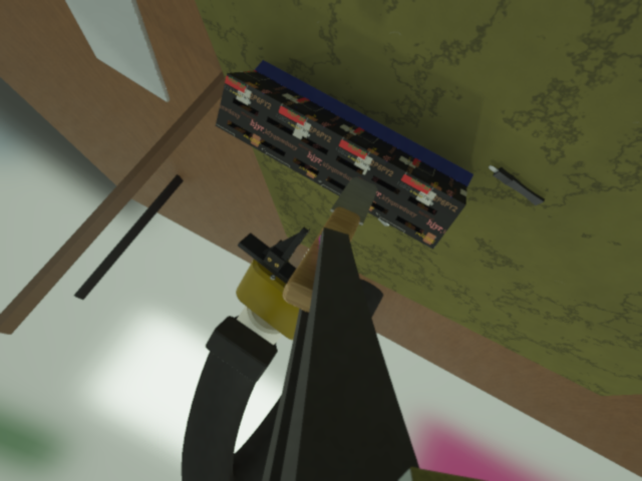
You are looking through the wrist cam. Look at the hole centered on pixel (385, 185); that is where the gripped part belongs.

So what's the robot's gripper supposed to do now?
Tilt the gripped part's back end 5 deg left, pivoting on its tip. Twist it 4 deg clockwise, as seen from its back end. Move the gripped part 12.8 mm right and 5.2 mm down in the image. Then guide it straight in.
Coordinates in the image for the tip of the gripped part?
(366, 181)
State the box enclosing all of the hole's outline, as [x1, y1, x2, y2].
[371, 175, 400, 195]
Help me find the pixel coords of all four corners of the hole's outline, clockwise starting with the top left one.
(373, 175), (400, 190), (397, 195), (371, 180)
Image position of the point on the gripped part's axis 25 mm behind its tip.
(360, 192)
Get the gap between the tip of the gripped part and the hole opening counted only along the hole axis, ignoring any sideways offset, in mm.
11.7 mm
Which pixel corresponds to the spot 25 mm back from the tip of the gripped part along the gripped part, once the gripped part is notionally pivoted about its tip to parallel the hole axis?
(357, 192)
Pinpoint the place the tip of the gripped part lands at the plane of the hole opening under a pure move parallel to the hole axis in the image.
(369, 176)
